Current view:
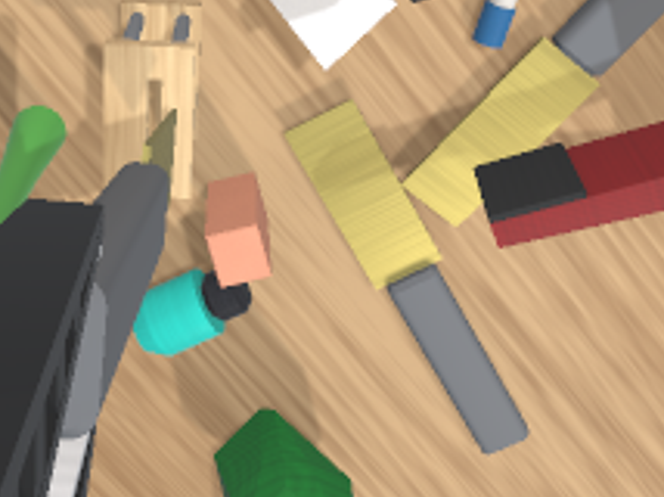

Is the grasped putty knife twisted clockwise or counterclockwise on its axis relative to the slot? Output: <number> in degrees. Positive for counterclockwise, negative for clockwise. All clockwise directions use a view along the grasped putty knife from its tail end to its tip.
-2

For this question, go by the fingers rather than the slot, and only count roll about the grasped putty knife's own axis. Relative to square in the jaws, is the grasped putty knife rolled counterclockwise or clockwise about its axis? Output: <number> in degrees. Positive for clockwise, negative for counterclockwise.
0

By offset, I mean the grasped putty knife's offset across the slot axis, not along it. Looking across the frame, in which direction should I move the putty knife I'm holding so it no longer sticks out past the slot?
To the left.

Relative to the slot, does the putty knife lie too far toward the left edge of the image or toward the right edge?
It lies too far toward the right edge.

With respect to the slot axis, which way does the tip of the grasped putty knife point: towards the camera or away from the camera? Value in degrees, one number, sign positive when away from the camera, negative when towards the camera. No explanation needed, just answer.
16

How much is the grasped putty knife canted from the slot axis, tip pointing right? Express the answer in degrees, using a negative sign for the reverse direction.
4

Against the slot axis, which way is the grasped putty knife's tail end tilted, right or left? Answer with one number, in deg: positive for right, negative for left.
-4
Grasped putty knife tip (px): x=172, y=154
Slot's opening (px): x=154, y=125
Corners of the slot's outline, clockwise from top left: x=147, y=78, x=162, y=79, x=160, y=170, x=146, y=169
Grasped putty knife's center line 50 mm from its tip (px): x=152, y=190
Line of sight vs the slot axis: 24°
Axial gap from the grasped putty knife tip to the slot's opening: 13.5 mm
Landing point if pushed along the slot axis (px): x=175, y=134
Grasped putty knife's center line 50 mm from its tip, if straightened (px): x=157, y=250
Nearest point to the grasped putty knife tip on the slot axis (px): x=149, y=145
